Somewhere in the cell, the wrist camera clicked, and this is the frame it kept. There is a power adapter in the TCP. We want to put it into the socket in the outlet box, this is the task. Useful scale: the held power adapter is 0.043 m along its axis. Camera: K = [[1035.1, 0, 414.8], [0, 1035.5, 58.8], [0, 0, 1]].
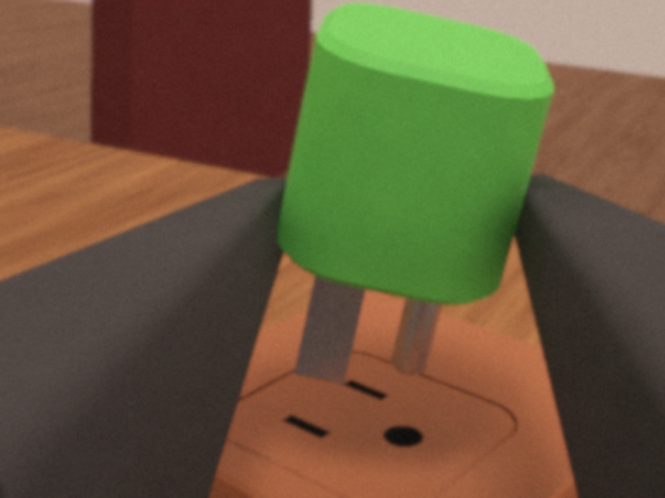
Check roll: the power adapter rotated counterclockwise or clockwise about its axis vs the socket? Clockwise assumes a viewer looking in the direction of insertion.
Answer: Counterclockwise
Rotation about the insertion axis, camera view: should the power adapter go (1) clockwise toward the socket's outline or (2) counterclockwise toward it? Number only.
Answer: 1
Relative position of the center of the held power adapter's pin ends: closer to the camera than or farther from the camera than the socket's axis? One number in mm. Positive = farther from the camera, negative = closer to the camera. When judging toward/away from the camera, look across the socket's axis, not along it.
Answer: -1.5
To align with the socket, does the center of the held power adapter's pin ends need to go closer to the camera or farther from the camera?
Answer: Farther
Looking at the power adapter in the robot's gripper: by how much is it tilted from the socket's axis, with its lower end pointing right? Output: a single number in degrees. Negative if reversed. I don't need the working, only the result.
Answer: -9
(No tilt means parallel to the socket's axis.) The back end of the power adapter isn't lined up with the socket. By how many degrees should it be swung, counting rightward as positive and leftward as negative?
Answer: -9°
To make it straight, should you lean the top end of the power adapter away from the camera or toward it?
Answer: away
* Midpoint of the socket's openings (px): x=367, y=420
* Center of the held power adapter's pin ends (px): x=363, y=357
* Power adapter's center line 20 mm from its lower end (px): x=395, y=218
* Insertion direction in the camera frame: [-0.06, 0.98, 0.18]
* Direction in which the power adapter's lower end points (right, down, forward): [-0.22, 0.94, 0.26]
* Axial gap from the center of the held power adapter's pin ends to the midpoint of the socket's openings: 9.6 mm
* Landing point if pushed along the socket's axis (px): x=359, y=426
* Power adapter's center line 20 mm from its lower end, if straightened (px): x=371, y=209
